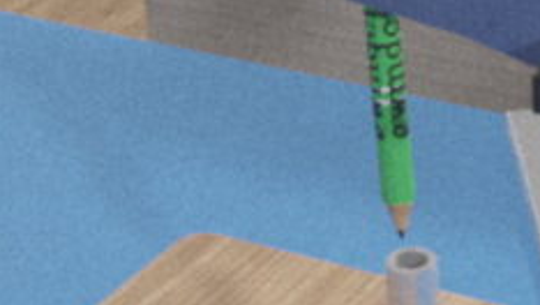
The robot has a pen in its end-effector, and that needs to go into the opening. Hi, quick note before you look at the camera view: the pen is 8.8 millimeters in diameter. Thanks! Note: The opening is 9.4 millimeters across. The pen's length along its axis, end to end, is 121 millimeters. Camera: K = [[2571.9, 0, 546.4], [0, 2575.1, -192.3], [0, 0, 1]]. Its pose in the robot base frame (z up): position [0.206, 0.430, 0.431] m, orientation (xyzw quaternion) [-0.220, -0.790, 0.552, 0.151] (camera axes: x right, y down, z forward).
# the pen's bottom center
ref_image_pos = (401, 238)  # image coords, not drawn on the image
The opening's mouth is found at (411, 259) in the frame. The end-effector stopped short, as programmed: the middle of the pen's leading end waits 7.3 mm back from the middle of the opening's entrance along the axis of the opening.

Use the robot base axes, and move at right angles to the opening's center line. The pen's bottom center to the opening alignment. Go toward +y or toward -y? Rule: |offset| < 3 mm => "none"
none

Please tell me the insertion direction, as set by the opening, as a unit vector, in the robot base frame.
[0.00, 0.00, -1.00]

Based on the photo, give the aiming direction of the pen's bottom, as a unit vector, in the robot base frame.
[0.00, 0.13, -0.99]

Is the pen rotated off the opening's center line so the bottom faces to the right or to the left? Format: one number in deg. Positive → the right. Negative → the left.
4

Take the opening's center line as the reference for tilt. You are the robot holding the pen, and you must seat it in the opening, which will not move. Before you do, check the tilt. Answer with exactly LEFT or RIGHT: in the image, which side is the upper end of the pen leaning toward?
LEFT

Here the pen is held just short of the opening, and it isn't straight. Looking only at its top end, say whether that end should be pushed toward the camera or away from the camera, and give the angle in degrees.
Toward the camera, 7°

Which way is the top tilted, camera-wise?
Away from the camera.

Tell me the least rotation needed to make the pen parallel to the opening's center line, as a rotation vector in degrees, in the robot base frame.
[-8, 0, 0]

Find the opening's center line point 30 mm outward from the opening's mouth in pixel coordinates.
(408, 159)

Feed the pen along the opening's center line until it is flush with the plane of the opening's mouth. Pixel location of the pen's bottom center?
(402, 262)

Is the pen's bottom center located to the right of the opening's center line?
no

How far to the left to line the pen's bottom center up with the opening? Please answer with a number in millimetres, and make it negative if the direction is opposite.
-2.3

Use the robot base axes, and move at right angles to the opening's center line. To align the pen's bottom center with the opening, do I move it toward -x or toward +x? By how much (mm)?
-x, 2.7 mm
